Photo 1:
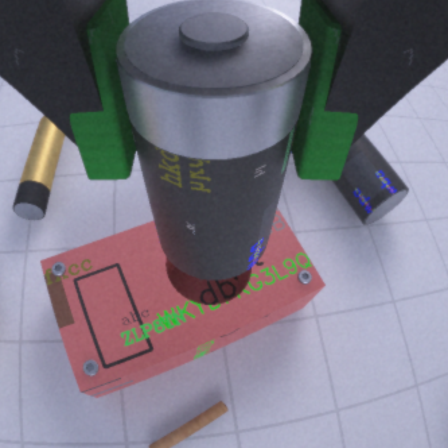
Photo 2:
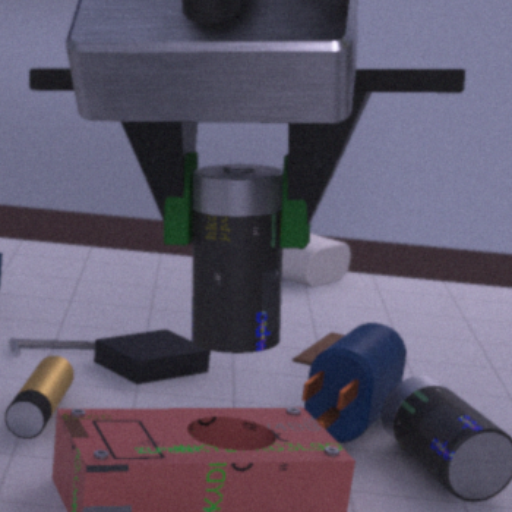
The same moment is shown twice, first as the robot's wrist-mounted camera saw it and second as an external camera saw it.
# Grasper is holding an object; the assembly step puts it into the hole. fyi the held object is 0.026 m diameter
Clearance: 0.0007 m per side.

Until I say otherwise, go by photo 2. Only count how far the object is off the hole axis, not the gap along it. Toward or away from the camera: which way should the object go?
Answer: Away from the camera

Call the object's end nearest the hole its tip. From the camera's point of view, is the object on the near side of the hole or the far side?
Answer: The near side.

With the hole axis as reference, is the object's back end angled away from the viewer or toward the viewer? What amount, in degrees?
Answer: away, 0.9 deg

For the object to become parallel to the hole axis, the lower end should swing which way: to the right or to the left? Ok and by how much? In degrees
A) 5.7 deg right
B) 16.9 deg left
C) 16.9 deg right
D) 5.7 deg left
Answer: D
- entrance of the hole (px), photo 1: (209, 263)
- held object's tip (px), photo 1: (213, 229)
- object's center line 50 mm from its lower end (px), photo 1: (213, 34)
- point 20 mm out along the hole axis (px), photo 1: (215, 232)
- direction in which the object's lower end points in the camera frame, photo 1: [0.00, 0.54, 0.84]
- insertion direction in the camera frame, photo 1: [-0.10, 0.53, 0.84]
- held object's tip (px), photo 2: (235, 341)
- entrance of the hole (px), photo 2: (231, 433)
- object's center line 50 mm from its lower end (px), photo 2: (238, 170)
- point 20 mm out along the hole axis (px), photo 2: (239, 371)
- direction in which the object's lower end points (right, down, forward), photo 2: [0.02, 0.94, 0.35]
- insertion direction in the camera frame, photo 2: [-0.08, 0.92, 0.37]
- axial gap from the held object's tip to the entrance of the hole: 31.0 mm
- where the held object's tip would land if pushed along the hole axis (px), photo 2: (223, 438)
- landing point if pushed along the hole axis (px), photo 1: (203, 279)
